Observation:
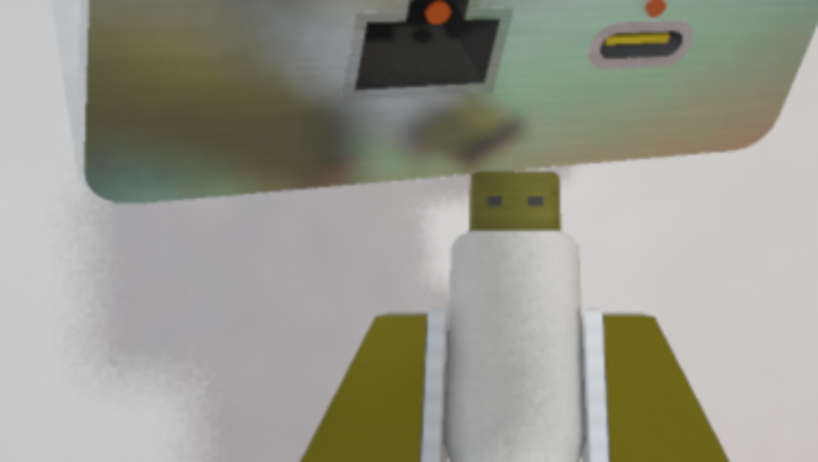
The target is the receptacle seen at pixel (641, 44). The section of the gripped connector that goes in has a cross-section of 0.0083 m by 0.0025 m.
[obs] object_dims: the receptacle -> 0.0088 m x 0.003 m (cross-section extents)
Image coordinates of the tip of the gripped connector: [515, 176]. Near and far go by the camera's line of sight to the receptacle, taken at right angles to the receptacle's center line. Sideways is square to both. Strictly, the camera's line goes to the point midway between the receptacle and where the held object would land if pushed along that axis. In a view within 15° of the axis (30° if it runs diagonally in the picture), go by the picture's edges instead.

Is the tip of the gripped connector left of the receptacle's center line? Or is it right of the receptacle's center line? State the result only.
Left

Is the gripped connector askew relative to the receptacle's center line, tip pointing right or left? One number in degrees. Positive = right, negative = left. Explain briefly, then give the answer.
Tip at [515, 176]
20 mm back along its center line: [515, 385]
If it were straight, that would be at [606, 339]
The difference has a component of 105.2 px left
At about 12.35 px/mm, that's 105.2 / 12.35 = 8.5 mm
Its back end leans asin(8.5 / 20) = 25° that way, so its tip points right
Answer: 25

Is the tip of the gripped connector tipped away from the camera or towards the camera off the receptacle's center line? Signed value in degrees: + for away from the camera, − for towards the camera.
-4

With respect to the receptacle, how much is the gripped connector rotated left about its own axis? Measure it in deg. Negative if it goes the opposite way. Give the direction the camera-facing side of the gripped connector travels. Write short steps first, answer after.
Across its tip, its midline runs from [470, 176] to [559, 176]
Matched to the receptacle, that would run from [471, 169] to [557, 182]
So it's rolled about 16° left
Answer: 16

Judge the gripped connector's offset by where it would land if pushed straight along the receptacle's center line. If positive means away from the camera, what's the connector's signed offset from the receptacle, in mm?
+2.6 mm

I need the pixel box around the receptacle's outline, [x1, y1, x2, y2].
[599, 30, 683, 59]

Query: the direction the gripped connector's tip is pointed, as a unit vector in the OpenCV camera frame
[0.00, -0.79, 0.61]

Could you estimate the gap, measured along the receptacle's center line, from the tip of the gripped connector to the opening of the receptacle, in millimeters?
2.6

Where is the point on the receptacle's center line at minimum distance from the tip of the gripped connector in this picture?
[654, 61]

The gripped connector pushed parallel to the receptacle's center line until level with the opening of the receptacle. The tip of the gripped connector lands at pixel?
[504, 158]
